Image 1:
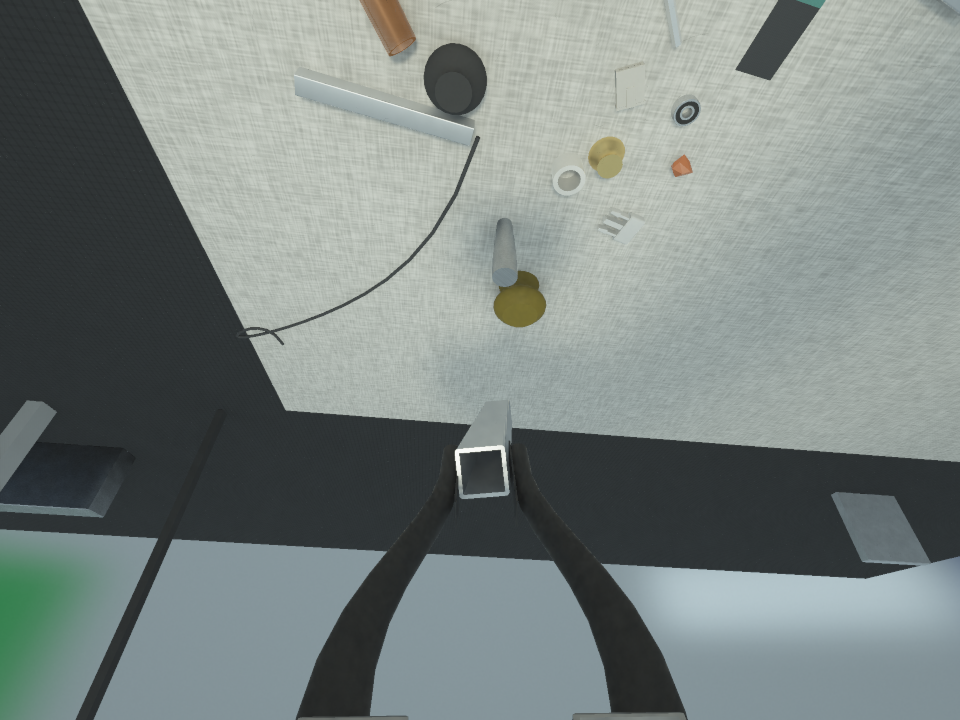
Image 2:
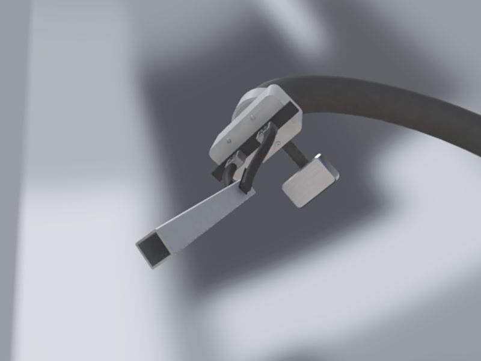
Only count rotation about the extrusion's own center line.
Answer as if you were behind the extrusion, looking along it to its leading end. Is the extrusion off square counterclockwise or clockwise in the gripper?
counterclockwise
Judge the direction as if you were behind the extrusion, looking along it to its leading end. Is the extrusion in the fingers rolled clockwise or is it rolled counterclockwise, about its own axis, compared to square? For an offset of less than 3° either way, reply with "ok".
counterclockwise
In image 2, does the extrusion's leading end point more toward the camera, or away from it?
toward
